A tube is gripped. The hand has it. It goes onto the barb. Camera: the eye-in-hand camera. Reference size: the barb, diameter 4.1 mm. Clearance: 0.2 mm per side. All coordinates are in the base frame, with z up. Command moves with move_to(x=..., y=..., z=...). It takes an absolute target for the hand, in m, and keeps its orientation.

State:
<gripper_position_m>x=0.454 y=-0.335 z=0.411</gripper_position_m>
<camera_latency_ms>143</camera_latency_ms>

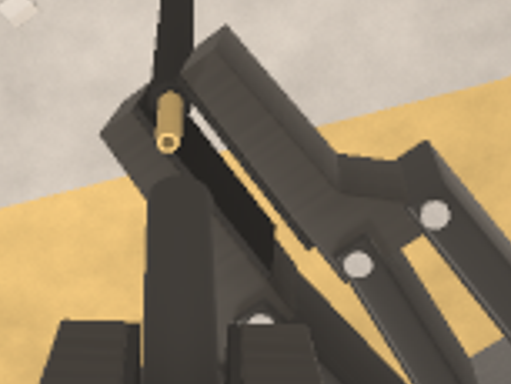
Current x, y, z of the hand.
x=0.454 y=-0.335 z=0.411
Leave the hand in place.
move_to(x=0.454, y=-0.335, z=0.411)
